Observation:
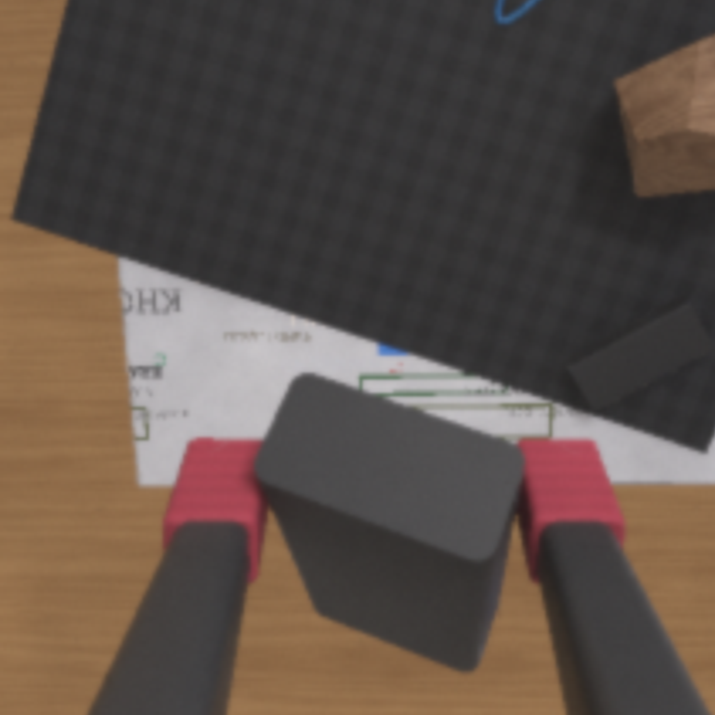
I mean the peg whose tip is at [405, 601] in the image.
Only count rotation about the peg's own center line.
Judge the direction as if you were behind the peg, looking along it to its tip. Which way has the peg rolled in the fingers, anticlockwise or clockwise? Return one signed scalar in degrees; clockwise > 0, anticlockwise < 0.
+22
